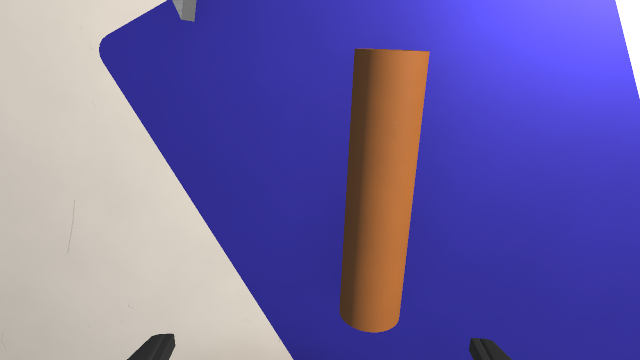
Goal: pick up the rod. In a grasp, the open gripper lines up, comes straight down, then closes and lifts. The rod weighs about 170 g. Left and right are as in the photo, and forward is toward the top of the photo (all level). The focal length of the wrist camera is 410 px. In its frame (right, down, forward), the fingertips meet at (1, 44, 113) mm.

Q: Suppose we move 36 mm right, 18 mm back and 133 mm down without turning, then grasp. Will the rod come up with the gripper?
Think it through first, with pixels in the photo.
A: Open fingertips: (315, 210) and (451, 212)
Their height above the table: 19 mm
Way in: clear.
The fingers overlap it by 20 mm from their tips.
Width at the pads: 38 mm
Once gripped, the pads press on it head-on.
Weight: about 170 g
Center of mass: (379, 195), 11 mm horizontally from the middle of where it's gripped
The pads can hold that.
Answer: Yes

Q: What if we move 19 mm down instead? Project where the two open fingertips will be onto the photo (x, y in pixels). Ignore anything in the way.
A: (195, 298) and (449, 302)

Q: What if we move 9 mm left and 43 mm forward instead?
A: (118, 192) and (453, 196)
